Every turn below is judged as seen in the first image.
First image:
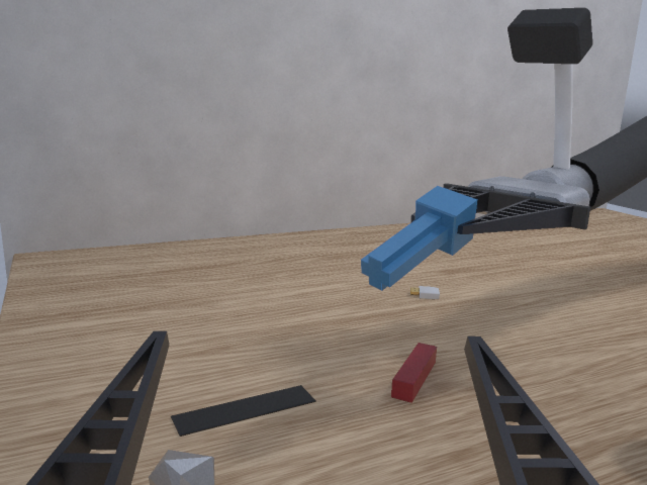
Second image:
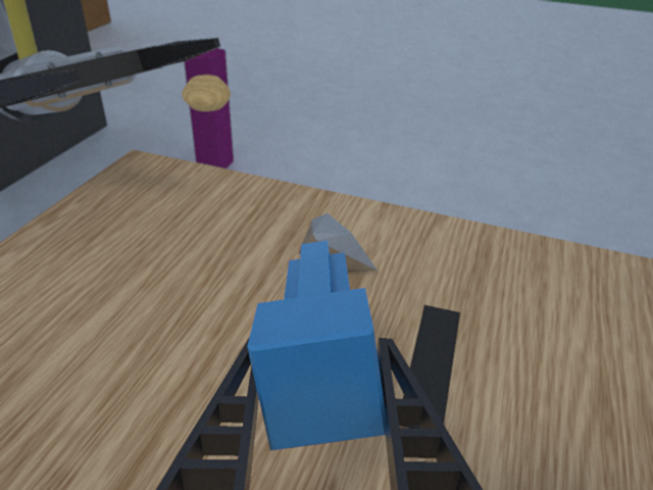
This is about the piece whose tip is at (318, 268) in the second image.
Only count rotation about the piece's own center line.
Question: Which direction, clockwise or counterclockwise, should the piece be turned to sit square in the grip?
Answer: counterclockwise
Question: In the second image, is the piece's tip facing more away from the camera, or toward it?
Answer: away
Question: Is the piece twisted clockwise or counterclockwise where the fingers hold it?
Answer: clockwise
